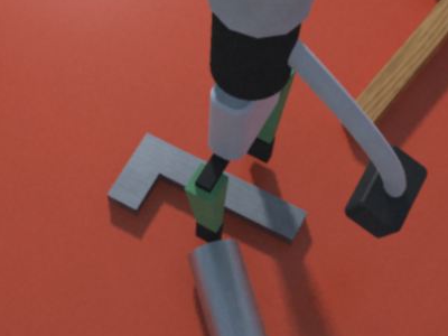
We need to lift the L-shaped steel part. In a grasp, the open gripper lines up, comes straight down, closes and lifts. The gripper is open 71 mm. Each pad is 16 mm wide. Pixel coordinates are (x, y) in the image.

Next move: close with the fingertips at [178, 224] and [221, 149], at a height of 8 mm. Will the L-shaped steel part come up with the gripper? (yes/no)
yes
